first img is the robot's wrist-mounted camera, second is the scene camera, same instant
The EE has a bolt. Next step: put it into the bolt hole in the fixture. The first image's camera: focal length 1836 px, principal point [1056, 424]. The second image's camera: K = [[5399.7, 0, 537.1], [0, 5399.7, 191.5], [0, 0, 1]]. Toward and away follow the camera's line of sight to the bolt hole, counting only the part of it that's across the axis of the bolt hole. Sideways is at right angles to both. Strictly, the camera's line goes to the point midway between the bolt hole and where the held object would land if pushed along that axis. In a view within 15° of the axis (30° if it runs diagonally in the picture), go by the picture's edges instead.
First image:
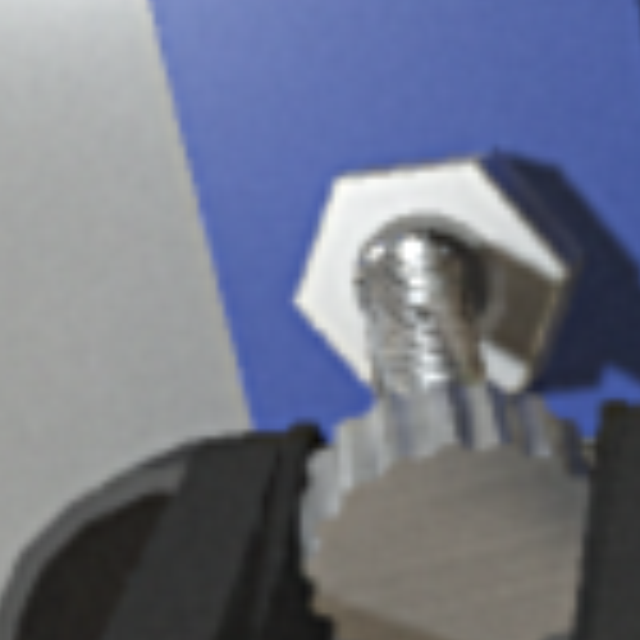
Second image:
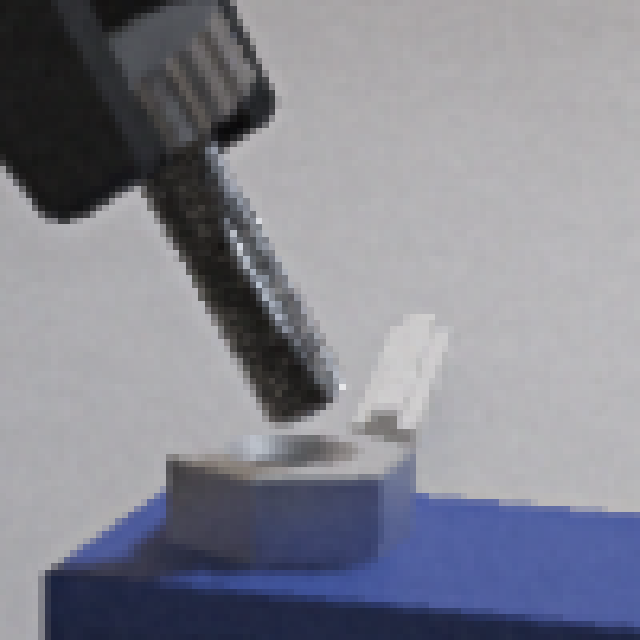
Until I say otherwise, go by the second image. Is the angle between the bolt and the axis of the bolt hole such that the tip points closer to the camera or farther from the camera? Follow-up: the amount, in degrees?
9° farther
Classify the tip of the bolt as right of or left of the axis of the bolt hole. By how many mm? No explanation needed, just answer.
1 mm right
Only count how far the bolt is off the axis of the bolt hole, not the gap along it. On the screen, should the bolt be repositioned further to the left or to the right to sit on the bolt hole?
It should be repositioned further to the left.
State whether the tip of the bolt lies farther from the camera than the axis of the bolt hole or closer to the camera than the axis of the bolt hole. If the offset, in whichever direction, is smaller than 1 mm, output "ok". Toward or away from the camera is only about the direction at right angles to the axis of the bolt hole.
ok
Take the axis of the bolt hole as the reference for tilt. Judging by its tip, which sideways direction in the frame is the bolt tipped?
Right
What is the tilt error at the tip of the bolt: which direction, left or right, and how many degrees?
Right, 29°
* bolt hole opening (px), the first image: [430, 286]
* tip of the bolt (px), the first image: [411, 277]
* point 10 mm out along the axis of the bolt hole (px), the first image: [391, 309]
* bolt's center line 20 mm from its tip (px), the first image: [439, 424]
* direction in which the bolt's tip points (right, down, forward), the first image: [-0.36, -0.58, 0.73]
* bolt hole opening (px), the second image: [291, 450]
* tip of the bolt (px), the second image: [308, 402]
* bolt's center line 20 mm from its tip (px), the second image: [201, 209]
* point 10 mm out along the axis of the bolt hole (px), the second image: [294, 337]
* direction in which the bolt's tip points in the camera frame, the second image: [0.45, 0.84, 0.31]
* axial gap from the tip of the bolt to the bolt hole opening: 4 mm
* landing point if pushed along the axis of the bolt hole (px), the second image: [307, 451]
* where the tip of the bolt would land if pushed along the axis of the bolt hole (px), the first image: [427, 269]
